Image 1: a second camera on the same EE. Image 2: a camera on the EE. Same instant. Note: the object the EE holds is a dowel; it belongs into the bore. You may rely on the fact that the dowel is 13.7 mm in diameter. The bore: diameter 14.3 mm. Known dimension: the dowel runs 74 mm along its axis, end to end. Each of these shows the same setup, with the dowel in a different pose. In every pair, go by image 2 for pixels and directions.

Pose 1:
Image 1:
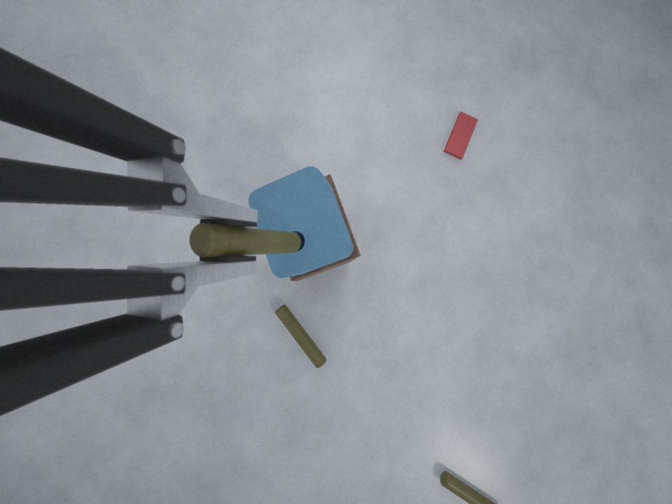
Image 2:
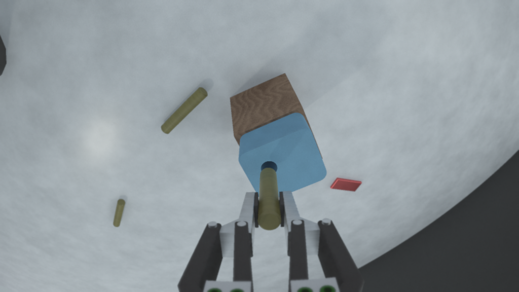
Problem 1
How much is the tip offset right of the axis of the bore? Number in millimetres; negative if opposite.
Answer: -1
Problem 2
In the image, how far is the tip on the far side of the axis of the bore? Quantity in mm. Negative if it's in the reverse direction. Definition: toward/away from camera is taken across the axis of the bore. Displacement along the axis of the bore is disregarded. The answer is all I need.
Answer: 1
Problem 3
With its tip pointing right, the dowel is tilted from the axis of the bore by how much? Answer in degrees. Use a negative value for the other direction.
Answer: 2
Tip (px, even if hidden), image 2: [268, 174]

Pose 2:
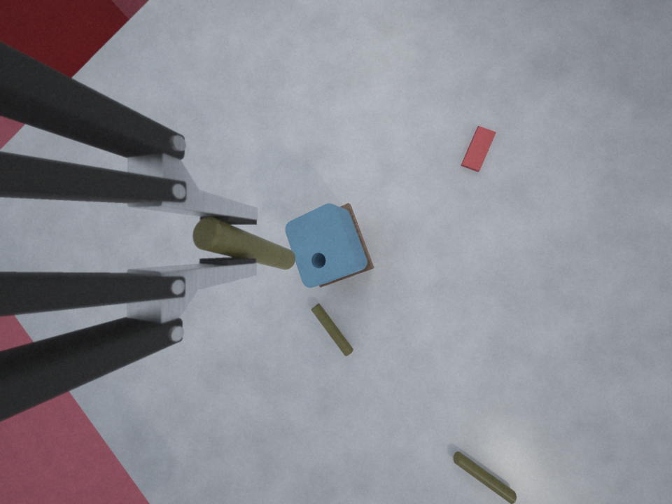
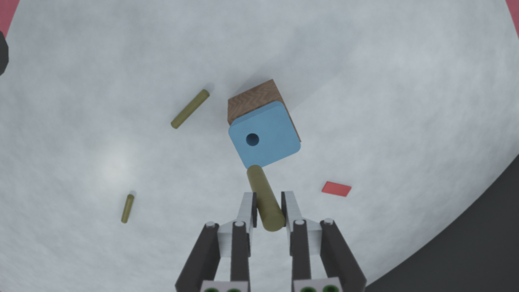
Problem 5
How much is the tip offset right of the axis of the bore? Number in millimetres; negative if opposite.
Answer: 6
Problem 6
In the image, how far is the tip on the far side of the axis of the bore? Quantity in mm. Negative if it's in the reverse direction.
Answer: 8
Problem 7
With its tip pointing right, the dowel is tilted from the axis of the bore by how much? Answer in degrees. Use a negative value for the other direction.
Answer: -12
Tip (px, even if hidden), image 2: [254, 171]
